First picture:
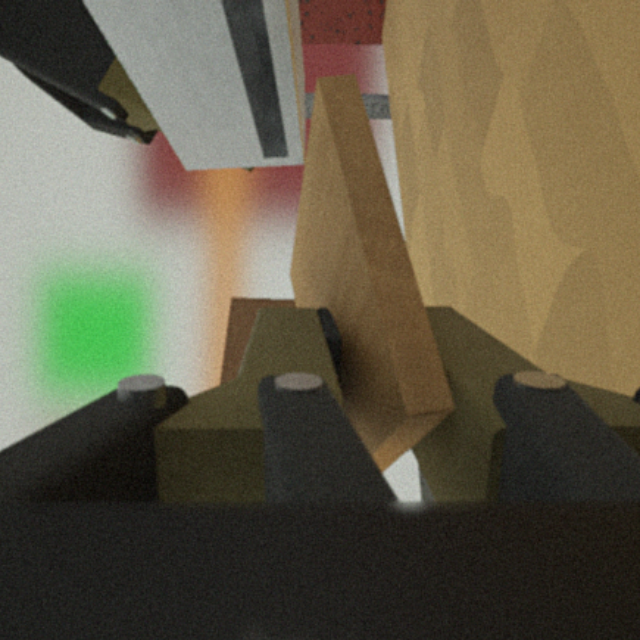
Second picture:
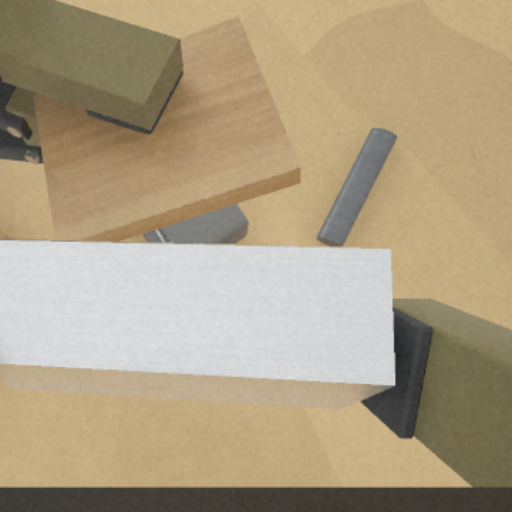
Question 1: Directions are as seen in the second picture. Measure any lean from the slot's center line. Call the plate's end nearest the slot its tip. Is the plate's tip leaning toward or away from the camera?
It's leaning toward the camera.

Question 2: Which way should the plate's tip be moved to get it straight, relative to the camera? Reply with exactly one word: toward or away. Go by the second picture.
away

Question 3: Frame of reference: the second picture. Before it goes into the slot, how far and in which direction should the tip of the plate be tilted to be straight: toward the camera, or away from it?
11.9° away from the camera

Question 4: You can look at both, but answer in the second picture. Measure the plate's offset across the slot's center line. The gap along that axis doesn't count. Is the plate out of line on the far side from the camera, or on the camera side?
On the far side from the camera, 9.3 mm.

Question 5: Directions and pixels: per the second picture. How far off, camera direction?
9.3 mm too far from the camera.

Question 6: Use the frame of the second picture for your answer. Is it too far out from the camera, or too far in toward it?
Too far out from the camera, 9.3 mm.

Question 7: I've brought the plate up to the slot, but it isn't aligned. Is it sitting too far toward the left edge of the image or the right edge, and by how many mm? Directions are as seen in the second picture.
The left edge, 0.7 mm

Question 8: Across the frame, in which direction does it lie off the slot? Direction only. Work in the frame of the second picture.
left

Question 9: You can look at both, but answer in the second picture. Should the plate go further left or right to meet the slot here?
right

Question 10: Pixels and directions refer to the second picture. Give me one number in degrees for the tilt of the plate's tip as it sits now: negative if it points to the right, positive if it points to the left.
-15.0°

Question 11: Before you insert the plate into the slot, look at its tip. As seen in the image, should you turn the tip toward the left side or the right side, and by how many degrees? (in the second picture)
The left side, 15.0 degrees
